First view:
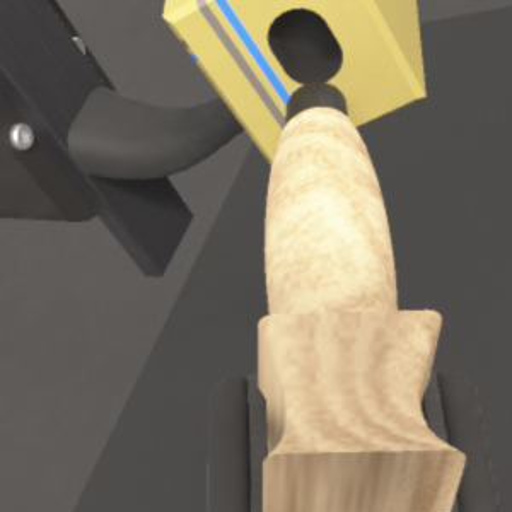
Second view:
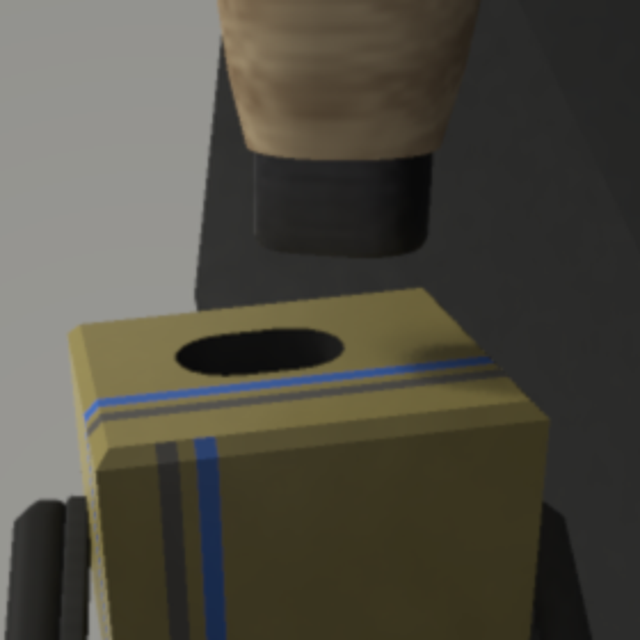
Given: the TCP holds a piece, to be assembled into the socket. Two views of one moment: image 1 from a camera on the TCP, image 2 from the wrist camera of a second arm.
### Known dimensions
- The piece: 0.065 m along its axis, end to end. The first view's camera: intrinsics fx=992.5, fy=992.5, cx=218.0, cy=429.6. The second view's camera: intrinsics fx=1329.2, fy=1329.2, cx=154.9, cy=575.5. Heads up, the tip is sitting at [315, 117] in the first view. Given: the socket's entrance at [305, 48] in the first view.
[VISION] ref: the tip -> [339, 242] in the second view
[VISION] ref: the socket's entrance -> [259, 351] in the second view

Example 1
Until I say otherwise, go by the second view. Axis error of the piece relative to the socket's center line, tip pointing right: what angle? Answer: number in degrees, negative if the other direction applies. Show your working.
Tip at [339, 242]
10 mm back along its center line: [344, 89]
If it were straight, that would be at [340, 90]
The difference has a component of 3.9 px right
At about 15.46 px/mm, that's 3.9 / 15.46 = 0.3 mm
Its rear end leans asin(0.3 / 10) = 2° that way, so its tip points left
Answer: -2

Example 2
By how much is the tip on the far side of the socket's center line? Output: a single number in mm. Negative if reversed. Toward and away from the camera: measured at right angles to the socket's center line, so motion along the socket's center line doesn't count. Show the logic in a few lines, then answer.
The second view: tip at [339, 242], socket at [259, 351]
The first view: tip at [315, 117], socket at [305, 48]
Let g be the gap along the axis, d the offset away from the second view's camera, and s the offset to the right in the second view
s ≈ 5.7 mm
In the second view it looks 7.2 mm out along the axis: 0.93 g + 0.36 d - 0.01 s = 7.2
In the first view it looks 1.5 mm across the axis (right is positive): 0.96 d + 0.3 s = 1.5
Solving: g = 7.9 mm, d = -0.2 mm
Answer: -0.2

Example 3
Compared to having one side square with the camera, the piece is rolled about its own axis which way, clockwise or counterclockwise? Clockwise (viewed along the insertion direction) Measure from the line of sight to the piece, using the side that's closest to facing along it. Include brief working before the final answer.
Across its tip, its midline runs from [262, 237] to [420, 247]
Square to the camera, that would run from [257, 242] to [422, 241]
So it's rolled about 16° clockwise
Answer: Clockwise

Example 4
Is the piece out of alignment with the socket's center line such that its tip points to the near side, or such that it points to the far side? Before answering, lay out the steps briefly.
Tip at [339, 242]
10 mm back along its center line: [344, 89]
If it were straight, that would be at [340, 90]
The difference has a component of 1.7 px to the far side
At about 3.08 px/mm, that's 1.7 / 3.08 = 0.6 mm
Its rear end leans asin(0.6 / 10) = 3° that way, so its tip points to the near side
Answer: Near side

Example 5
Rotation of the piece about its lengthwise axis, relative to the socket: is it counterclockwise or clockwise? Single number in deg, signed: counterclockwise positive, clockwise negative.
-31

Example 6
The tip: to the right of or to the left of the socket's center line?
Right

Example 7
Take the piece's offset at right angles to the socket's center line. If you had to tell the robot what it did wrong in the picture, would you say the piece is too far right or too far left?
I'd say it's too far right.

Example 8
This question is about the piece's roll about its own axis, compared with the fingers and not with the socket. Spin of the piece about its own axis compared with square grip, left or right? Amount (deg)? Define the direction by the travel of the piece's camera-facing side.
0°

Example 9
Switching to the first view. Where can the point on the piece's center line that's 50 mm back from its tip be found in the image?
[342, 411]

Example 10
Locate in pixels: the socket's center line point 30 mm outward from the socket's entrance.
[303, 195]

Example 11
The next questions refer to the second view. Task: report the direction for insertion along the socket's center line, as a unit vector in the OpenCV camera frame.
[0.07, 0.86, 0.51]

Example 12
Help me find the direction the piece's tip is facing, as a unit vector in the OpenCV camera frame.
[0.03, 0.89, 0.46]

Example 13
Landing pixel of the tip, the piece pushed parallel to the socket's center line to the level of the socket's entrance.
[339, 349]

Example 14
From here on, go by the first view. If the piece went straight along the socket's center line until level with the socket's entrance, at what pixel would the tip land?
[315, 83]
